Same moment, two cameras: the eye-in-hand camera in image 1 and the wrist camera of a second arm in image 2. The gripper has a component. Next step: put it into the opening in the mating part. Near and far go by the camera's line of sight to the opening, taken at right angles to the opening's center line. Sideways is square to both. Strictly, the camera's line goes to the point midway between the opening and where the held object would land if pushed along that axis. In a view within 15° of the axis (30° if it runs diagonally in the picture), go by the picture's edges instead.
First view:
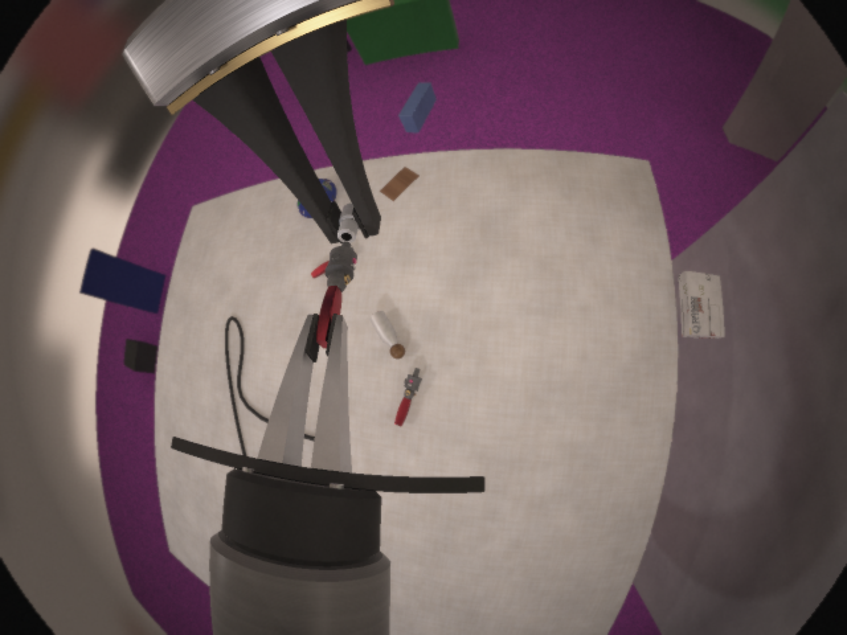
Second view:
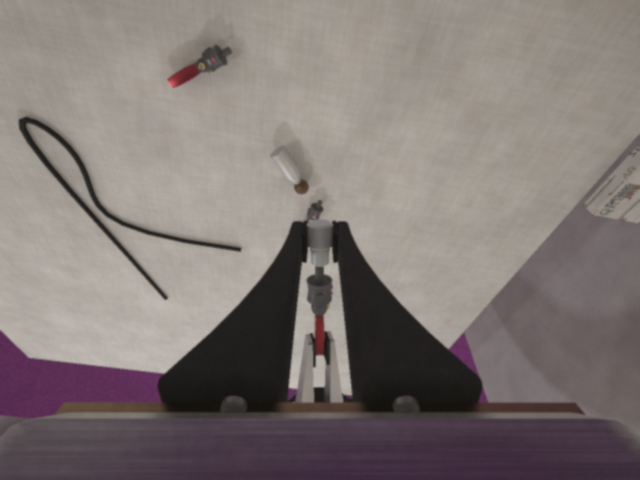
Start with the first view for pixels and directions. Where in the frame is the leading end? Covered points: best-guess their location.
(346, 244)

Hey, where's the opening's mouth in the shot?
(346, 236)

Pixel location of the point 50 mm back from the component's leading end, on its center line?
(328, 321)

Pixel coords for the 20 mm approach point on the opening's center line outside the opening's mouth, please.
(339, 263)

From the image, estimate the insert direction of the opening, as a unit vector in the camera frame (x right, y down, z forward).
[0.02, -0.85, 0.53]

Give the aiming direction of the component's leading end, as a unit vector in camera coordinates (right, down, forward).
[0.02, -0.85, 0.53]

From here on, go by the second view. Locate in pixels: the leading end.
(319, 266)

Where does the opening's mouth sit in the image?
(319, 262)

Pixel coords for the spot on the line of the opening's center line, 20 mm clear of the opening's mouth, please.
(319, 293)

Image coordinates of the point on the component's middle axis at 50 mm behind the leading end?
(319, 336)

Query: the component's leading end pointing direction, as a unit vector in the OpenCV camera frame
[0.00, -0.93, -0.36]

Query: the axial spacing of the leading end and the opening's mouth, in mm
3.6 mm

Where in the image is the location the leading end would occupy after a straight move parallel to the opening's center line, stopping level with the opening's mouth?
(319, 260)

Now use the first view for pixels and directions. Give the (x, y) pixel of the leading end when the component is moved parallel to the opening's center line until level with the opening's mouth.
(347, 240)

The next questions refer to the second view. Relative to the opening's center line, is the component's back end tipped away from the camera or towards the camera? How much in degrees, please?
0 deg

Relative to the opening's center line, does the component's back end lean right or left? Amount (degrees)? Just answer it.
0 deg

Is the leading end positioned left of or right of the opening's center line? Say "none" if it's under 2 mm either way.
none

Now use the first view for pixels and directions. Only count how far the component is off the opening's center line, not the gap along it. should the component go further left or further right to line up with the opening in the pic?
further left

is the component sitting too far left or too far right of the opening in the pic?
too far right
